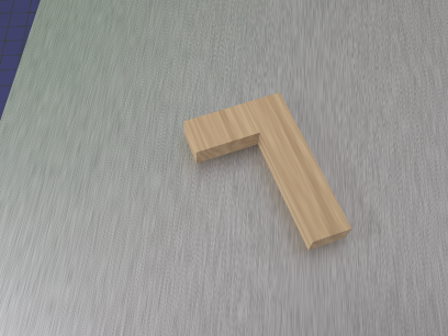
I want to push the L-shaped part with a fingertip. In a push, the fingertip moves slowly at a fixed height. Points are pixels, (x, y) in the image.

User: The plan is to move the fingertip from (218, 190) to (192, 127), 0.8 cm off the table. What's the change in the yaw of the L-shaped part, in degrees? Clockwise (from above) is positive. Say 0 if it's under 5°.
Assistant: 25
